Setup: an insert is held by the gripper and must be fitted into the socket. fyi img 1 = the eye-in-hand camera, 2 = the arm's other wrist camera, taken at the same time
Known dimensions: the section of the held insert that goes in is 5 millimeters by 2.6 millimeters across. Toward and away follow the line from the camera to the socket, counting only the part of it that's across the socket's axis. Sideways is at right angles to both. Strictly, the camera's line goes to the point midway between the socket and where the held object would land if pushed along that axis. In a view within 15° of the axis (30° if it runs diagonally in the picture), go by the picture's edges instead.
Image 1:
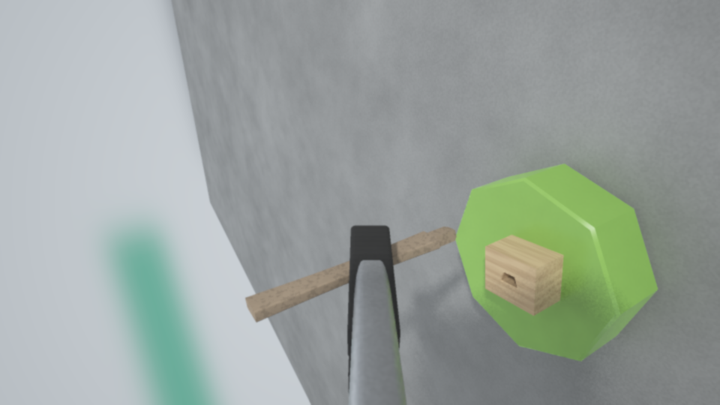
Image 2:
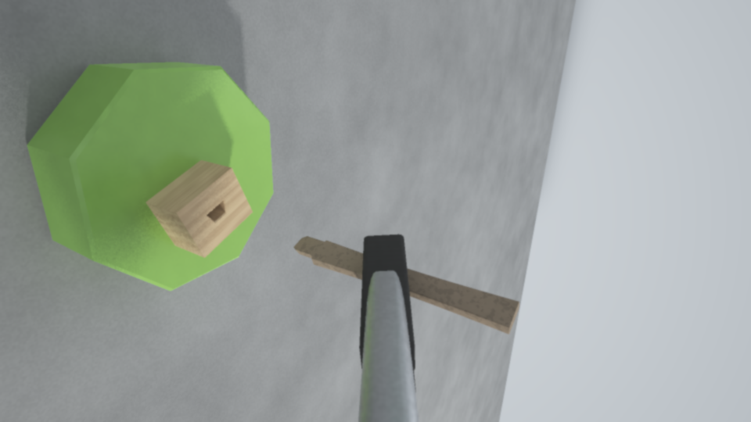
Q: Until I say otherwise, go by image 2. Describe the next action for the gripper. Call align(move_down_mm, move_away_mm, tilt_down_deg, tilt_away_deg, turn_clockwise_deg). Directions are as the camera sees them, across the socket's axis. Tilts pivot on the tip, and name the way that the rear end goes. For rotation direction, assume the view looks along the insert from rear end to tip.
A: align(-1.3, -17.3, 0, 0, -1)
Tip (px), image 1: (452, 231)
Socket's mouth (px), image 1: (508, 279)
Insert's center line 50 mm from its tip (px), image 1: (267, 303)
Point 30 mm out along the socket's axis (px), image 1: (419, 324)
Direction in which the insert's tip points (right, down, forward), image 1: [0.86, -0.26, 0.44]
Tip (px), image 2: (298, 244)
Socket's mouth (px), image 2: (218, 212)
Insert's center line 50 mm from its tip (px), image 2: (496, 311)
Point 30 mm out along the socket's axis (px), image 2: (323, 247)
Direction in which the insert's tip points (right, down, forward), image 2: [-0.86, -0.22, 0.47]
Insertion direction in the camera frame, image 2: [-0.85, -0.22, 0.47]
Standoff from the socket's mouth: 11.4 mm
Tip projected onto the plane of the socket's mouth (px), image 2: (265, 233)
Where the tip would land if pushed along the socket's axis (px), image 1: (483, 218)
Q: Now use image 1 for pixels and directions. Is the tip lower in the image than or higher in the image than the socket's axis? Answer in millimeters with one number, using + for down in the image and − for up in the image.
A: -17.1
